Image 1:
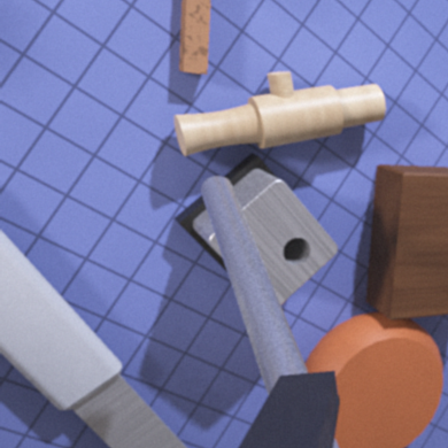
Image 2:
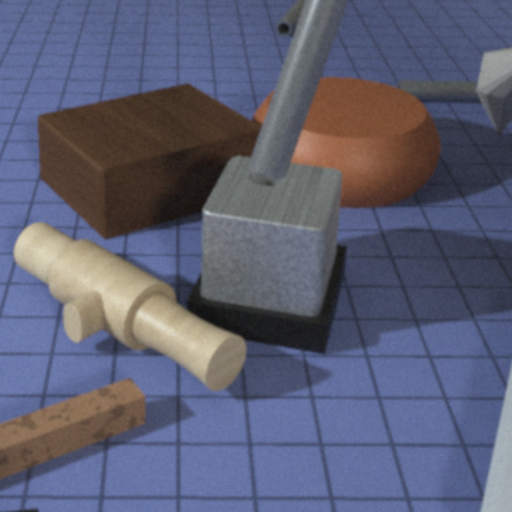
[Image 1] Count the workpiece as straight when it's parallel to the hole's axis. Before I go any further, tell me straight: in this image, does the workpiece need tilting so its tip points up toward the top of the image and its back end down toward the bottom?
No

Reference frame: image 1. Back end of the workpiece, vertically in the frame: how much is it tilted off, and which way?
17.1°, down

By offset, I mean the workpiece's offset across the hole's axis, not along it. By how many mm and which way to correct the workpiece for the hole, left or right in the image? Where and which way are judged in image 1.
27.8 mm right

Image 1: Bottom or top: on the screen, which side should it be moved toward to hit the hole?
bottom

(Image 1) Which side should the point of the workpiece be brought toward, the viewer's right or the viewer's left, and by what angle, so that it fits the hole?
The viewer's left, 5.0°

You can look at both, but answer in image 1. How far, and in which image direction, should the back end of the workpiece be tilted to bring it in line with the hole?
5.0° to the right

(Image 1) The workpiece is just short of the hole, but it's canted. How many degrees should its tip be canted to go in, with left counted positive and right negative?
+5.0°
